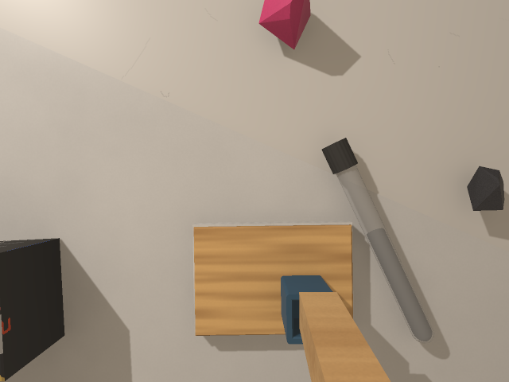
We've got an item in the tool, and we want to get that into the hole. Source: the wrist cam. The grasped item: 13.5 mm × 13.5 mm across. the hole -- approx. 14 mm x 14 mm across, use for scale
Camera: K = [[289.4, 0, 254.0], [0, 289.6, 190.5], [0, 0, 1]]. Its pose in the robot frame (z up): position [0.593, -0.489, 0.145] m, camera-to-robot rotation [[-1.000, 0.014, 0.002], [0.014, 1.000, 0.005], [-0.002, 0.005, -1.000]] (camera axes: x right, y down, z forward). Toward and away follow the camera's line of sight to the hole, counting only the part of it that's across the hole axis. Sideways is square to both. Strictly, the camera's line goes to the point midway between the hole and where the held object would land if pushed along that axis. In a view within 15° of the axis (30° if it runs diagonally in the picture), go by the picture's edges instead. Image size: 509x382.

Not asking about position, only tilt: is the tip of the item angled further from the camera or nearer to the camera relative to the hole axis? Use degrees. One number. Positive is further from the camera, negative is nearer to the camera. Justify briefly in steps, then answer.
If it were straight, the item would be seen about 25° from end-on
It's seen about 27° from end-on
Its back end leans 27 - 25 = 2° further from the camera, so its tip points nearer to the camera
=> -2
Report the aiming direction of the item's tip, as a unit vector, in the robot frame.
[-0.03, -0.06, -1.00]
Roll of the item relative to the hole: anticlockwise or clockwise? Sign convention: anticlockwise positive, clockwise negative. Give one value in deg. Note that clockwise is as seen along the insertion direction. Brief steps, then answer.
Across its tip, its midline runs from (299, 310) to (336, 310)
Matched to the hole, that would run from (299, 310) to (336, 310)
So it's rolled about 0°
=> 0
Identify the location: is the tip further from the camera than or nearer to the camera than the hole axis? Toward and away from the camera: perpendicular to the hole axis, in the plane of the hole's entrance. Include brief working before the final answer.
Tip at (317, 310), hole at (311, 319)
Gap along the axis ≈ 5.8 mm
Pushed straight in, it lands at (314, 303)
Its miss has a component of 12.4 px nearer to the camera
Scale that way ≈ 2.59 px/mm
Offset = 12.4 / 2.59 = 4.8 mm
=> nearer
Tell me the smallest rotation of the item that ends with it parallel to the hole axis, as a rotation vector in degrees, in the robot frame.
[3, -2, 0]
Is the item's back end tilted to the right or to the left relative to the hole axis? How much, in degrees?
3 degrees left
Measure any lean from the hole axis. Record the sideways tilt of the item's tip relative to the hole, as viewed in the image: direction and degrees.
Right, 3°
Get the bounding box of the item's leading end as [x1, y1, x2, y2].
[299, 292, 336, 328]
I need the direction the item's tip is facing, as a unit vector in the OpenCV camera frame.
[0.04, -0.06, 1.00]
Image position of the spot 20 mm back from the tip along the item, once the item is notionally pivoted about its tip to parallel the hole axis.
(332, 338)
